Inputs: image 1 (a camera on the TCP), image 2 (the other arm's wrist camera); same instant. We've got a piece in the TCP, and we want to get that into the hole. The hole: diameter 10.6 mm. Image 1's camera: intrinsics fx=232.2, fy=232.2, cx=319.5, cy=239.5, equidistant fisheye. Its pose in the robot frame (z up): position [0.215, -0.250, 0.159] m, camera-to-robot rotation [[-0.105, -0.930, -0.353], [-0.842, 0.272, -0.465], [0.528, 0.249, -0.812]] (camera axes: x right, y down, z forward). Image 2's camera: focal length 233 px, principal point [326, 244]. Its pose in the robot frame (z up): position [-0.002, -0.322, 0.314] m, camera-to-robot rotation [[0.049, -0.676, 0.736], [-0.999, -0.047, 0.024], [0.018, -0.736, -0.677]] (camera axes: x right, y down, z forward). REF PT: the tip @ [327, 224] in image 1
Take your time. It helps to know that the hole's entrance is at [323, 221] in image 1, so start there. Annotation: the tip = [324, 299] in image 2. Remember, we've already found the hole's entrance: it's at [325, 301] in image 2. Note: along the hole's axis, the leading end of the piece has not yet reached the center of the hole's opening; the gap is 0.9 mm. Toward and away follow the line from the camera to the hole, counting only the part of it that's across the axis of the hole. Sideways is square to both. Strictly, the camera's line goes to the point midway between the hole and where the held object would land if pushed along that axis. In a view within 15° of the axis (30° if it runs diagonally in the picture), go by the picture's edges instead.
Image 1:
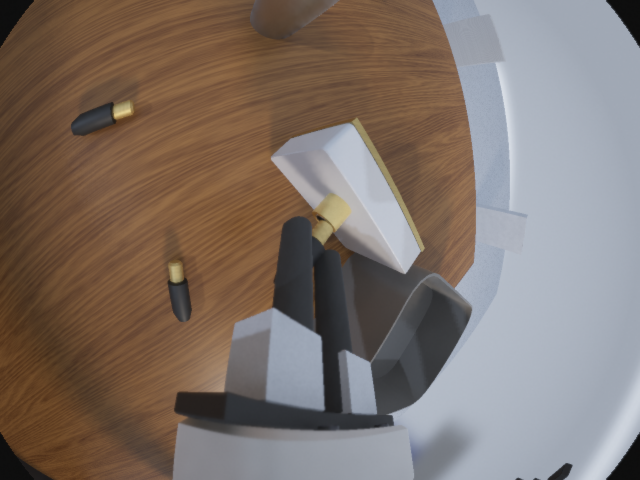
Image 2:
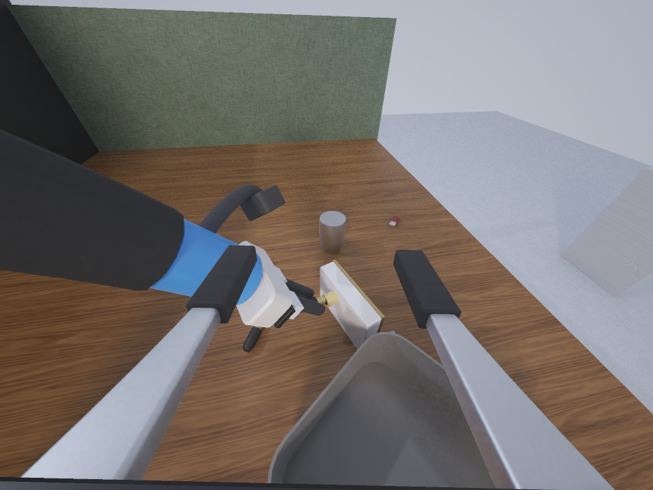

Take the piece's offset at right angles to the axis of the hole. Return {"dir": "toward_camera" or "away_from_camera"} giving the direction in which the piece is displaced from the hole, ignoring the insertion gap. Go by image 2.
{"dir": "toward_camera"}
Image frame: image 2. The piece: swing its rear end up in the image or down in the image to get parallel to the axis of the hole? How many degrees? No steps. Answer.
down, 10°
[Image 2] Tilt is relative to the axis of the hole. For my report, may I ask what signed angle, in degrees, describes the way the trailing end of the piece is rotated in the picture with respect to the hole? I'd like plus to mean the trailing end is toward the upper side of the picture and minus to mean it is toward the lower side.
+10°
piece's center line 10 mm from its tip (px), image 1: [317, 237]
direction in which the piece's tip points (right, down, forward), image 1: [0.54, -0.74, 0.40]
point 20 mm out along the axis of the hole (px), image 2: [312, 308]
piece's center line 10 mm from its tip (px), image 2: [318, 301]
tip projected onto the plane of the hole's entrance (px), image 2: [325, 299]
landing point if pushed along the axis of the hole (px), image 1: [328, 223]
